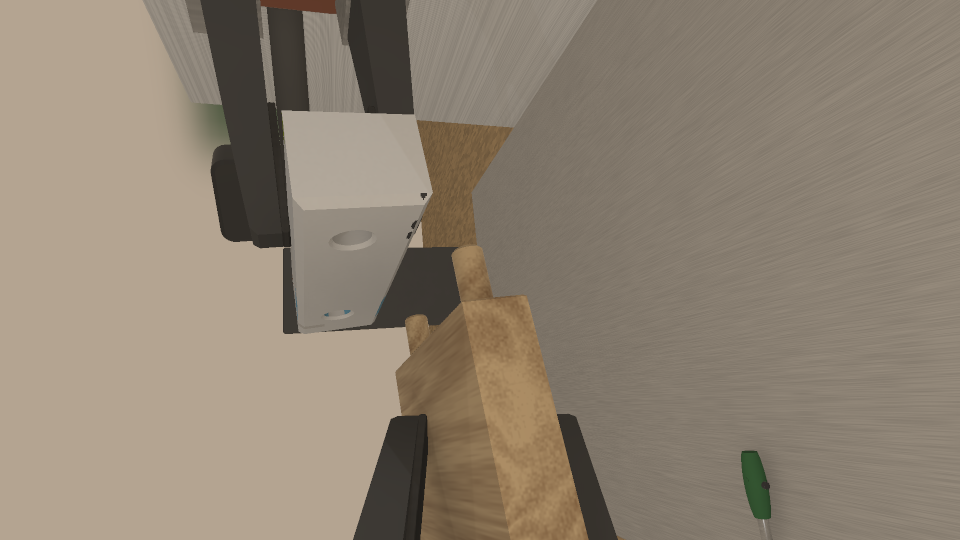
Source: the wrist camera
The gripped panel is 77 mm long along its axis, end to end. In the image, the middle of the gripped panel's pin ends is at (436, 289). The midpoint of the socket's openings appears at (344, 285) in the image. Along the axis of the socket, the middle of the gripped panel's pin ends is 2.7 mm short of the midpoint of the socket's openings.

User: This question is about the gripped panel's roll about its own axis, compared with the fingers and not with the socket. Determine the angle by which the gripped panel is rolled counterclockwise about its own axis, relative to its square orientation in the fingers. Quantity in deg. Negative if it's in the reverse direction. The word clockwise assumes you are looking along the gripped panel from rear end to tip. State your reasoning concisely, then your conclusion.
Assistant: Across its tip, its midline runs from (424, 290) to (448, 288)
Square in the fingers, that would run from (424, 291) to (448, 286)
So it's rolled about 21° clockwise
So: -21
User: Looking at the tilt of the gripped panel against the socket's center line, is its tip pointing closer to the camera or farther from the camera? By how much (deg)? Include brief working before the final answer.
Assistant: If it were straight, the gripped panel would be seen about 73° from end-on
It's seen about 72° from end-on
Its rear end leans 73 - 72 = 1° closer to the camera, so its tip points farther from the camera
So: 1° farther
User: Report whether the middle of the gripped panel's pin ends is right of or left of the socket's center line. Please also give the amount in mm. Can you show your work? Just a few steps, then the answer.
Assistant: Tip at (436, 289), socket at (344, 285)
Gap along the axis ≈ 2.7 mm
Pushed straight in, it lands at (434, 278)
Its miss has a component of 89.7 px right
Scale that way ≈ 4.7 px/mm
Offset = 89.7 / 4.7 = 19.1 mm
So: 19.1 mm right
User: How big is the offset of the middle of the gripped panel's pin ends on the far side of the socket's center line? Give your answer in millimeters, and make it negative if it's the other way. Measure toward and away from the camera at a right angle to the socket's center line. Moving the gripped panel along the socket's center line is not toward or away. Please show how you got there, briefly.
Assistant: Tip at (436, 289), socket at (344, 285)
Gap along the axis ≈ 2.7 mm
Pushed straight in, it lands at (434, 278)
Its miss has a component of 9.4 px farther from the camera
Scale that way ≈ 1.52 px/mm
Offset = 9.4 / 1.52 = 6.2 mm
So: 6.2
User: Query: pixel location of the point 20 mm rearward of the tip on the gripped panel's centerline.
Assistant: (453, 377)
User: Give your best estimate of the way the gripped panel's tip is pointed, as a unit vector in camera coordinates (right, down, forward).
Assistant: [-0.21, -0.92, 0.32]
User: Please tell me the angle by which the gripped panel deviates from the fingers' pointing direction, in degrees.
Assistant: 34
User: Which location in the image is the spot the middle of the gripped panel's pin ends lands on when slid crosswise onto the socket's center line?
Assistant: (345, 297)
